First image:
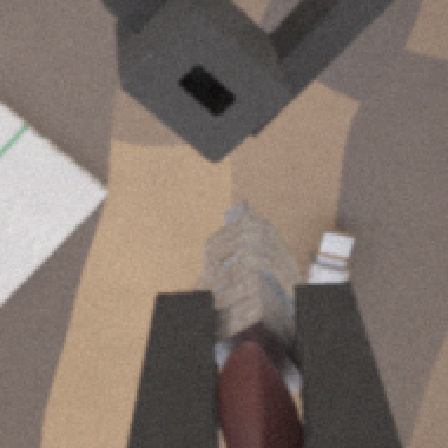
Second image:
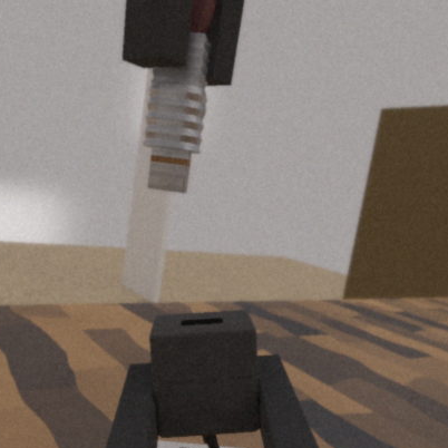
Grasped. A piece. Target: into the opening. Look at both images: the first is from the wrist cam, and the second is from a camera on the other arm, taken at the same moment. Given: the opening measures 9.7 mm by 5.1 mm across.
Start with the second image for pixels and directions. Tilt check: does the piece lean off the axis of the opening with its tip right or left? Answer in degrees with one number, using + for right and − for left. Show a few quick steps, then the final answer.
Tip at (167, 191)
20 mm back along its center line: (177, 99)
If it were straight, that would be at (160, 99)
The difference has a component of 17.3 px right
At about 4.54 px/mm, that's 17.3 / 4.54 = 3.8 mm
Its tail end leans asin(3.8 / 20) = 11° that way, so its tip points left
Answer: -11
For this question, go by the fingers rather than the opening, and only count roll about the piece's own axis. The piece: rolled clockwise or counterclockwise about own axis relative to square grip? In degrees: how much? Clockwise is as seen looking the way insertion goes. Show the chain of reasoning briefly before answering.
Across its tip, its midline runs from (150, 188) to (184, 193)
Square in the fingers, that would run from (154, 189) to (180, 192)
So it's rolled about 29° counterclockwise
Answer: 29° counterclockwise
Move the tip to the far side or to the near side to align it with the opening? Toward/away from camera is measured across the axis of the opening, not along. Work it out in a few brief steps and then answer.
The second image: tip at (167, 191), opening at (202, 321)
The first image: tip at (250, 228), opening at (207, 91)
Let g be the gap along the axis, d the offset away from the second image's camera, and s the offset to the right in the second image
s ≈ -5.9 mm
In the second image it looks 30.0 mm out along the axis: 0.97 g + 0.26 d + 0.01 s = 30.0
In the first image it looks 1.2 mm across the axis (right is positive): -0.84 d - 0.55 s = 1.2
Solving: g = 30.3 mm, d = 2.4 mm
Answer: near side
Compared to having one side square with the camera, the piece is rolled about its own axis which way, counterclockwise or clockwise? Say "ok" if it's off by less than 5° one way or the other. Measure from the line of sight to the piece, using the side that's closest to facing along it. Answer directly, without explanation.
clockwise
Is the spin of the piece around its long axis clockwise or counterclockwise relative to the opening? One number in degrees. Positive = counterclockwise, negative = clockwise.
-12
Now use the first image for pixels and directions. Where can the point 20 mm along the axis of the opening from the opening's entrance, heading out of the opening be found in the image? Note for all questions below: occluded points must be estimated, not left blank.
(223, 154)
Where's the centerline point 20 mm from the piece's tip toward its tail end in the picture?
(254, 303)
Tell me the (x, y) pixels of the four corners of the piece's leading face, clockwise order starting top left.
(223, 212), (245, 199), (276, 243), (254, 256)
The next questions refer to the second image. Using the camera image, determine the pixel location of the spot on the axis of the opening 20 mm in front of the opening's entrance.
(196, 236)
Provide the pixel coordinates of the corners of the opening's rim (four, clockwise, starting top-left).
(181, 320), (222, 317), (223, 323), (180, 326)
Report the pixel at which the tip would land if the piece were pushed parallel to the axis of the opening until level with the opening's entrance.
(176, 320)
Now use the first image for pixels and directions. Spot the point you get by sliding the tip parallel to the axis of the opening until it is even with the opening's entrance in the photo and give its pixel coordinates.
(222, 121)
